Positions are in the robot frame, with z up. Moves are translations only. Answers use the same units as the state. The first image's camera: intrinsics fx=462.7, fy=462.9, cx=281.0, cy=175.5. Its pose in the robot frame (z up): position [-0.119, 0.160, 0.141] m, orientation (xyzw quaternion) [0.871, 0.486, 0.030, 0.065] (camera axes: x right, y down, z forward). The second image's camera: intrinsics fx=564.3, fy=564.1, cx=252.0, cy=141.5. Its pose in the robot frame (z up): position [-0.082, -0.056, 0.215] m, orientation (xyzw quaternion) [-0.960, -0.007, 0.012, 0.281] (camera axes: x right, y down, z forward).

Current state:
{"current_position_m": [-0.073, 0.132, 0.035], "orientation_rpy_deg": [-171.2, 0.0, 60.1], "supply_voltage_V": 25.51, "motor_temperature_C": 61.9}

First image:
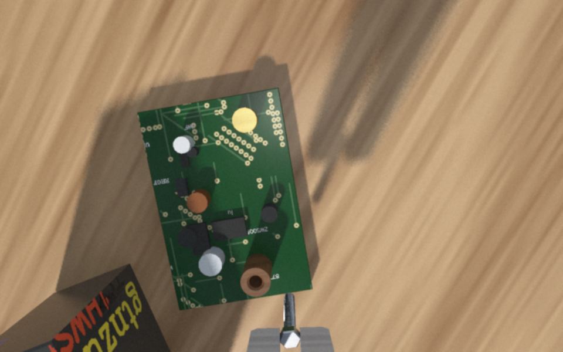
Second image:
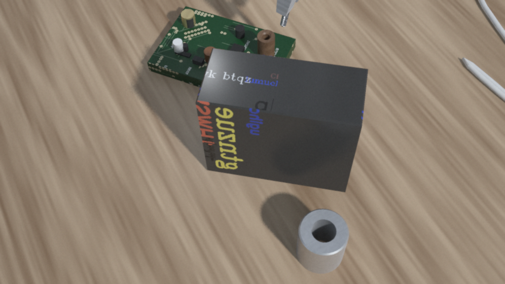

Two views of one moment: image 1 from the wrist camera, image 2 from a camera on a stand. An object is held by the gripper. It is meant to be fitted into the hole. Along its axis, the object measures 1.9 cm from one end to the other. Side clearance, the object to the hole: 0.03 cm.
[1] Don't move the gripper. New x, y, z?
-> [-0.073, 0.132, 0.035]

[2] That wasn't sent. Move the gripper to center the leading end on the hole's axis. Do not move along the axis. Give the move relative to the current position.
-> [-0.008, -0.006, 0.000]
